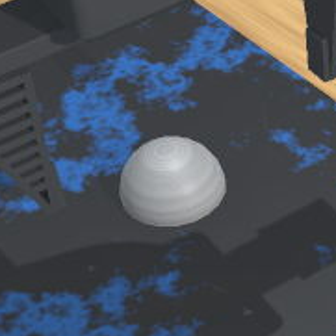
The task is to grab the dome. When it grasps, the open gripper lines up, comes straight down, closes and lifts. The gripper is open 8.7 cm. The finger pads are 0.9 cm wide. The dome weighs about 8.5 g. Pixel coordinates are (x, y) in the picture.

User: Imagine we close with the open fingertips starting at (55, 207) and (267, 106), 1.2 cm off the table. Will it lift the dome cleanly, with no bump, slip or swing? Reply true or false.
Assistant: false
